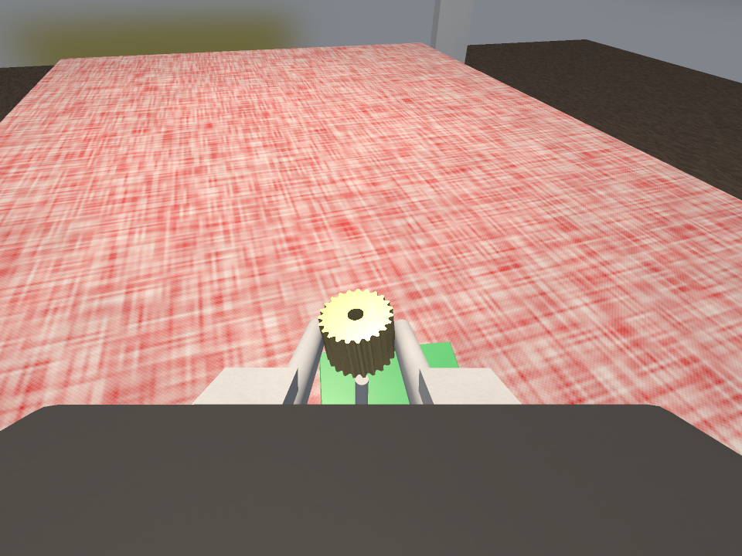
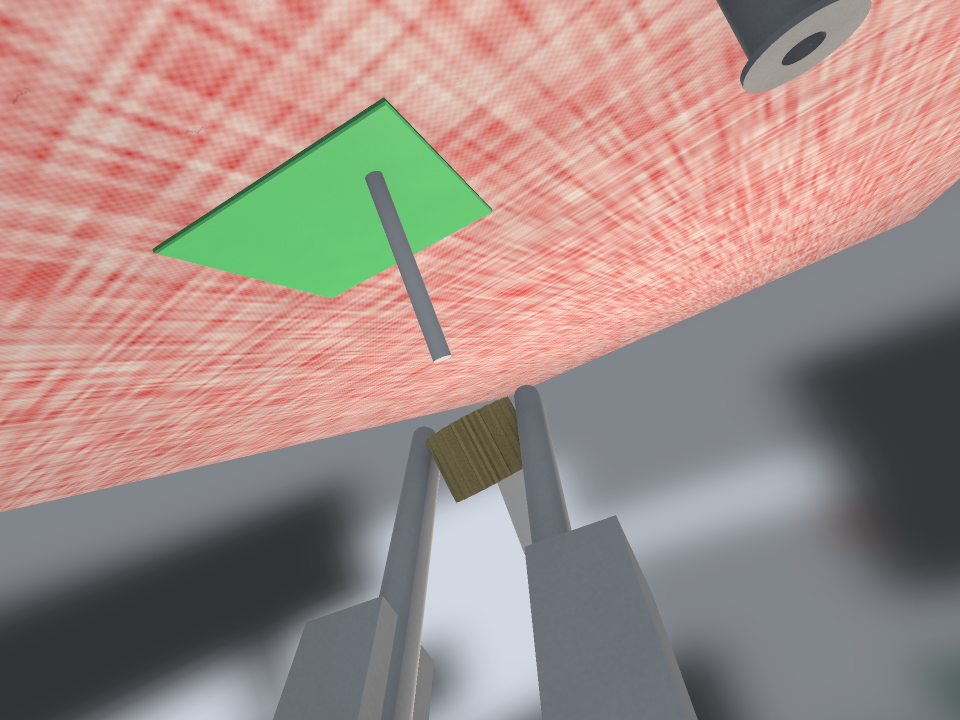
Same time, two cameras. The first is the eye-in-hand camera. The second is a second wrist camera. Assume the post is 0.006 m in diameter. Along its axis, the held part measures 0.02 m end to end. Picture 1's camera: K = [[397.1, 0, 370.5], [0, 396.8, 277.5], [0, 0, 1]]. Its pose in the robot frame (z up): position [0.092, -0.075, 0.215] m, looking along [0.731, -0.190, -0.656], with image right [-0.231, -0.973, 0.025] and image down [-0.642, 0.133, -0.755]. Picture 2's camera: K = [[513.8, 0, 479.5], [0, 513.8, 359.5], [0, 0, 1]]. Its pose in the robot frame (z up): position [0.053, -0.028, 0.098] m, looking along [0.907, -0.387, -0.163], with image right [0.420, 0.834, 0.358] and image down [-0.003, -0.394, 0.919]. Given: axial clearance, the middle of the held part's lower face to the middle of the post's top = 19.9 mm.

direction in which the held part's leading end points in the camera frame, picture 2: [-0.47, -0.87, 0.17]
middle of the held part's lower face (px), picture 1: (361, 348)
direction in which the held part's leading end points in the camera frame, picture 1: [0.09, 0.76, 0.64]
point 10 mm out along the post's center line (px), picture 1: (362, 365)

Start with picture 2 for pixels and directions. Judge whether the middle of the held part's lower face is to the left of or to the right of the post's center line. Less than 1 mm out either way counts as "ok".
ok
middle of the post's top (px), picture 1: (361, 379)

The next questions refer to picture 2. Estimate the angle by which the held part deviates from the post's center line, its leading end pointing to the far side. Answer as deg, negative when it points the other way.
1
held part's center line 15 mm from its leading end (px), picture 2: (490, 463)
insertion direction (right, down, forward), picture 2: [-0.36, -0.92, 0.16]
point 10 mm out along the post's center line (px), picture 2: (454, 389)
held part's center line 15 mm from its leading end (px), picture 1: (357, 323)
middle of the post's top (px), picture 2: (442, 359)
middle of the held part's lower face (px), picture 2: (467, 419)
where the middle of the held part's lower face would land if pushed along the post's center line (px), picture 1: (361, 377)
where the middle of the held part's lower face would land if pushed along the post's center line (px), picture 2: (444, 358)

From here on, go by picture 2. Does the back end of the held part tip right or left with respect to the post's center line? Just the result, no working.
right

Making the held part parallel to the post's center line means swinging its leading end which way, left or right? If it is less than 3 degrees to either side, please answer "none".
right

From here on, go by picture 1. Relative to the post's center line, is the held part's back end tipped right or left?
left

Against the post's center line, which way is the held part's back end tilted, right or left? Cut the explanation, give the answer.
left
